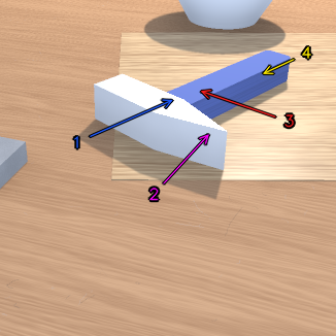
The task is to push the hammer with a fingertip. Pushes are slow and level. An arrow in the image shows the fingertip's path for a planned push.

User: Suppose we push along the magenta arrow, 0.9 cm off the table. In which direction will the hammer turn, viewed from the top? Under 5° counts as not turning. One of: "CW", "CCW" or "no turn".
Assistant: CCW
